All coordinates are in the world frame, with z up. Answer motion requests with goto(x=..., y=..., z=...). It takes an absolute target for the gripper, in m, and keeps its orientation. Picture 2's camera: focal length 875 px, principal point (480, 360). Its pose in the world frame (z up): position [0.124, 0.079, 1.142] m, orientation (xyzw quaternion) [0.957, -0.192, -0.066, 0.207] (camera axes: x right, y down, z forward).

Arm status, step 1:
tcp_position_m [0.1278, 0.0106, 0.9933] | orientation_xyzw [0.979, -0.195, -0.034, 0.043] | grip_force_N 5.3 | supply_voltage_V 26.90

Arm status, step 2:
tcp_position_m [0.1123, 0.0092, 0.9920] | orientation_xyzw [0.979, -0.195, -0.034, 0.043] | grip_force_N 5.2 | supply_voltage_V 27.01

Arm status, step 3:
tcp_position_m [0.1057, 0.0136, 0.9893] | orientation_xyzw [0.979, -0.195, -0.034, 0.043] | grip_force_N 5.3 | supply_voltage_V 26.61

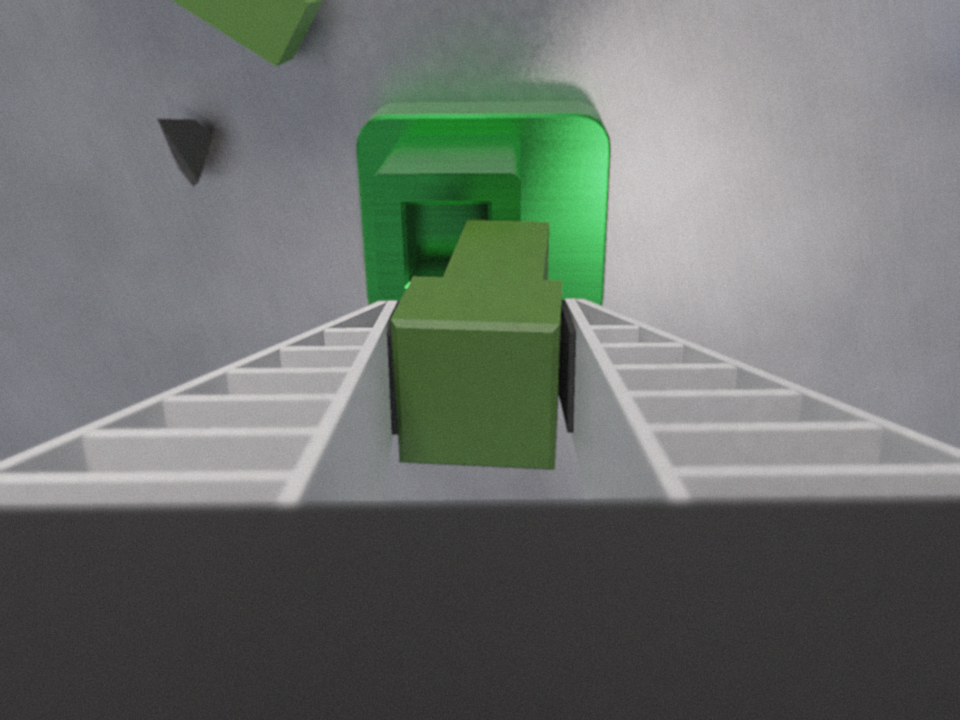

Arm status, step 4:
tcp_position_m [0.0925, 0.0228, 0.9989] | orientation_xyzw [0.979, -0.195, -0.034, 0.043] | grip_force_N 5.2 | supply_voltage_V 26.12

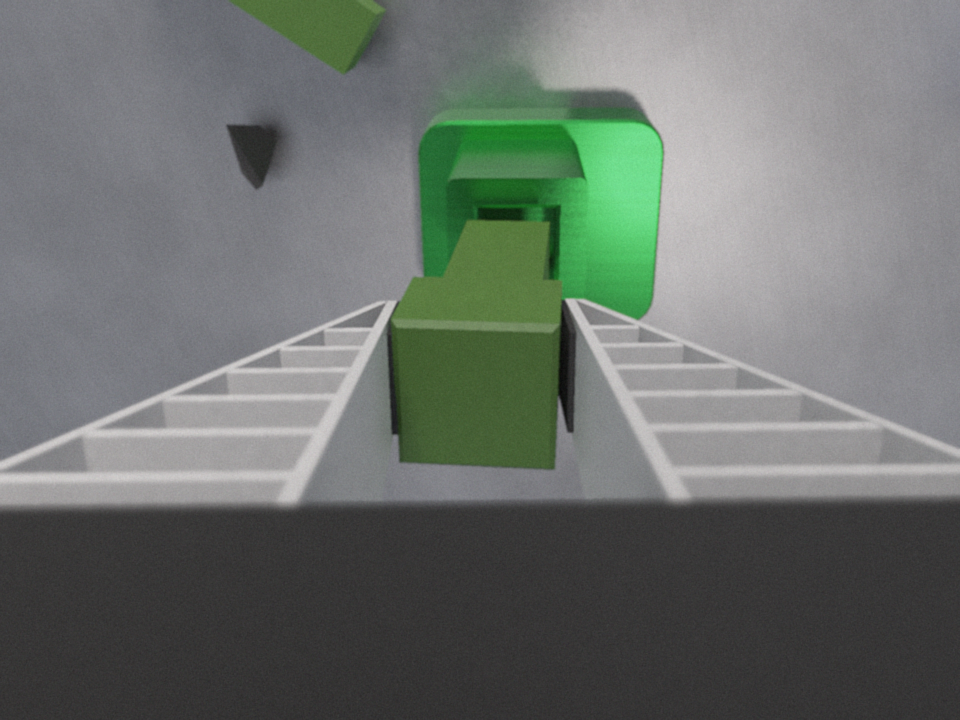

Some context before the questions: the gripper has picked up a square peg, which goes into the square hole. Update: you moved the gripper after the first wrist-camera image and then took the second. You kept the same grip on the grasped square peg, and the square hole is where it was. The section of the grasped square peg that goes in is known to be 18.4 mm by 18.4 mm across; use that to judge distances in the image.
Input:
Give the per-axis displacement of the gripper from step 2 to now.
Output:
[-0.0198, 0.0136, 0.0069]
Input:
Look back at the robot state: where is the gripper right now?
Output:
[0.0925, 0.0228, 0.9989]
